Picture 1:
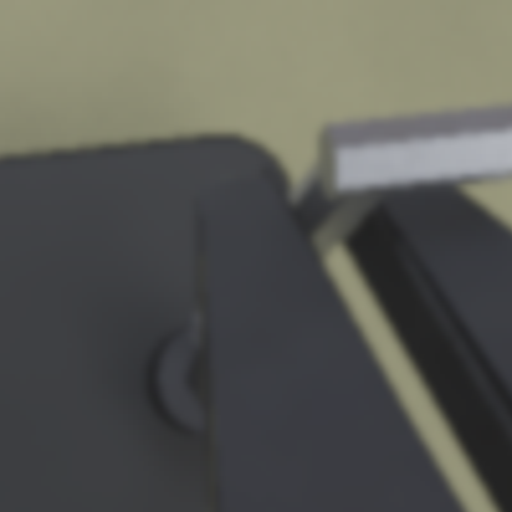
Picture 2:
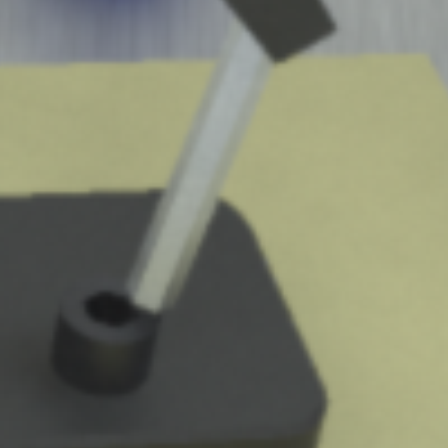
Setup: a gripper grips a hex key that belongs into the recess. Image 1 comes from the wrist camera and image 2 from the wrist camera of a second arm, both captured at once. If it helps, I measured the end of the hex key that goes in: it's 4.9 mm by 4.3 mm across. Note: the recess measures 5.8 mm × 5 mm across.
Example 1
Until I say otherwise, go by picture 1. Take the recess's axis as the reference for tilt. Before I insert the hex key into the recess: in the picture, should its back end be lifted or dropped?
Dropped
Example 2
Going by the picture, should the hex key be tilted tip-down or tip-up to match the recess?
tip-up
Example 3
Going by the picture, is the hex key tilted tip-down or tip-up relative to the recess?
tip-down
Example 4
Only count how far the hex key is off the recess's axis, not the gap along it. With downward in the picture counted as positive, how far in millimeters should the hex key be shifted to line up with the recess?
+4 mm
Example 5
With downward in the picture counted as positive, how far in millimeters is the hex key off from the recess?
-4 mm
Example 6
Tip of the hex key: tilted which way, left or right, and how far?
2° to the right
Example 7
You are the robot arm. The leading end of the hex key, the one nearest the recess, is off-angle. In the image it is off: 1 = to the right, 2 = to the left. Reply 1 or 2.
1
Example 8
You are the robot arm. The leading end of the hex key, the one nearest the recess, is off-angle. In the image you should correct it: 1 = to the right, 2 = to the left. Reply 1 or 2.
2
